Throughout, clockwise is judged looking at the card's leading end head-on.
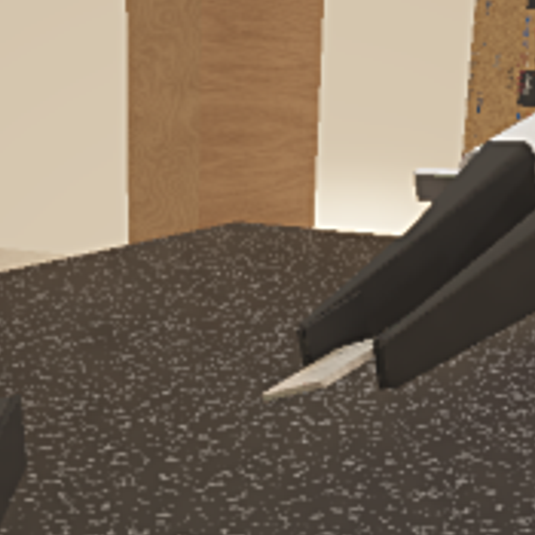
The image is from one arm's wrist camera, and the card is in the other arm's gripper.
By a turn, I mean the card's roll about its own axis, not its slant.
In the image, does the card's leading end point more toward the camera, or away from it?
Toward
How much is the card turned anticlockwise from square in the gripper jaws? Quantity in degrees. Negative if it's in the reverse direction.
21.1
